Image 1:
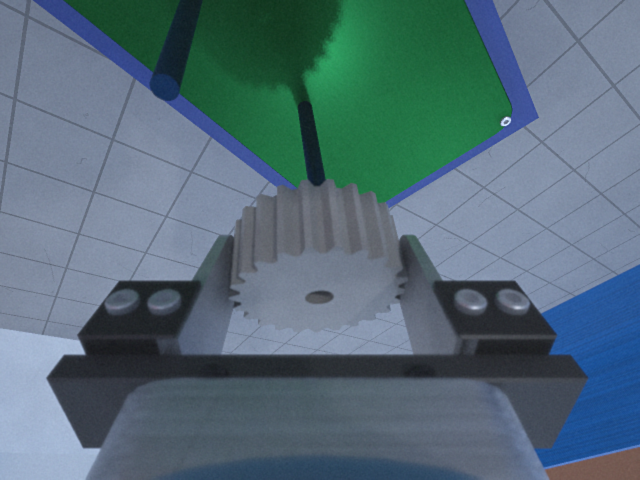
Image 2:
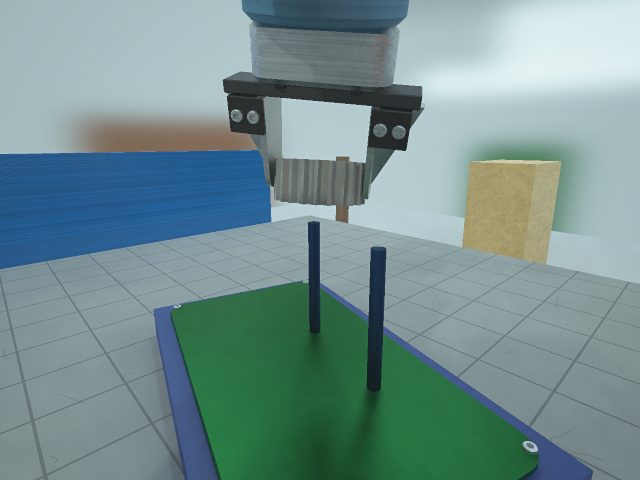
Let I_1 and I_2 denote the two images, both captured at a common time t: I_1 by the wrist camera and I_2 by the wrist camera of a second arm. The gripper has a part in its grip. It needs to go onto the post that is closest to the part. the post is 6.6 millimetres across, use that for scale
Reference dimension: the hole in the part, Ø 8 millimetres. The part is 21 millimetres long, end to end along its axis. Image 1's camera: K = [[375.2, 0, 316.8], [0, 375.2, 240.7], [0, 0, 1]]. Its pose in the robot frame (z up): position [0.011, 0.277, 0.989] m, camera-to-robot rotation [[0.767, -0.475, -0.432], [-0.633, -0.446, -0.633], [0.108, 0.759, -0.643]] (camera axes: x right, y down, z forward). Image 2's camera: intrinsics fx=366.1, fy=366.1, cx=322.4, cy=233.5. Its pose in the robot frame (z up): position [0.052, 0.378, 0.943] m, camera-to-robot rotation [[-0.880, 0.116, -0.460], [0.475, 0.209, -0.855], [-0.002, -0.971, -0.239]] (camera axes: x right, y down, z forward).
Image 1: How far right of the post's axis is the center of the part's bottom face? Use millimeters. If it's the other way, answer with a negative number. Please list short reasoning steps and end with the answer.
Leading end at (314, 236), post at (321, 212)
Gap along the axis ≈ 12.5 mm
Pushed straight on, it lands at (310, 207)
Its miss has a component of 10.3 px left
Scale that way ≈ 3.0 px/mm
Offset = 10.3 / 3.0 = 3.4 mm
Final answer: -3.4

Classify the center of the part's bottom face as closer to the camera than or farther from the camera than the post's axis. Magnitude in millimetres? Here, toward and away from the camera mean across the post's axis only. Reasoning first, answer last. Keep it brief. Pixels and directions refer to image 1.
Image 1: leading end at (314, 236), post at (321, 212)
Image 2: leading end at (319, 201), post at (313, 222)
Let g be the gap along the axis, d the offset away from image 1's camera, and s the offset to the right in image 1
s ≈ -3.4 mm
In image 1 it looks 6.8 mm out along the axis: 0.72 g + 0.7 d + 0.01 s = 6.8
In image 2 it looks 11.5 mm out along the axis: 0.98 g + 0.21 d + 0.02 s = 11.5
Solving: g = 12.5 mm, d = -3.1 mm
Final answer: Closer, 3.1 mm

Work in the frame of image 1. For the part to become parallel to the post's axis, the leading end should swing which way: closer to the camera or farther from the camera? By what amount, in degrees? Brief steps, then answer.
Leading end at (314, 236)
20 mm back along its center line: (319, 293)
If it were straight, that would be at (322, 290)
The difference has a component of 2.7 px farther from the camera
At about 1.95 px/mm, that's 2.7 / 1.95 = 1.4 mm
Its back end leans asin(1.4 / 20) = 4° that way, so its leading end points closer to the camera
Final answer: Farther, 4 degrees

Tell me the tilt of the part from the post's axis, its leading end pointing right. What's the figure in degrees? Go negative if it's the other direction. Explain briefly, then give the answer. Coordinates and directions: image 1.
Leading end at (314, 236)
20 mm back along its center line: (319, 293)
If it were straight, that would be at (322, 290)
The difference has a component of 3.5 px left
At about 3.62 px/mm, that's 3.5 / 3.62 = 1.0 mm
Its back end leans asin(1.0 / 20) = 3° that way, so its leading end points right
Final answer: 3
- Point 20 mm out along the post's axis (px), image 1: (329, 259)
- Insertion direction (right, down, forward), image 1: [-0.11, -0.76, 0.64]
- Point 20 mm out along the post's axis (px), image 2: (313, 186)
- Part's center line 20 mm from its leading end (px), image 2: (321, 163)
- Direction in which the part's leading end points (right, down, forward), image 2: [-0.05, 0.98, 0.17]
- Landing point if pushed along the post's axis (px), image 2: (319, 223)

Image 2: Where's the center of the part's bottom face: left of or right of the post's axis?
Right

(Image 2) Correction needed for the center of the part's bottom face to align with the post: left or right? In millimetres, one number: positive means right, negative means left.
-3.1

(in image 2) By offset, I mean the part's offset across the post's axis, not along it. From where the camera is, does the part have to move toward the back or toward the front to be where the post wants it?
back

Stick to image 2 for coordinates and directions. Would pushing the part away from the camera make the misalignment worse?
No
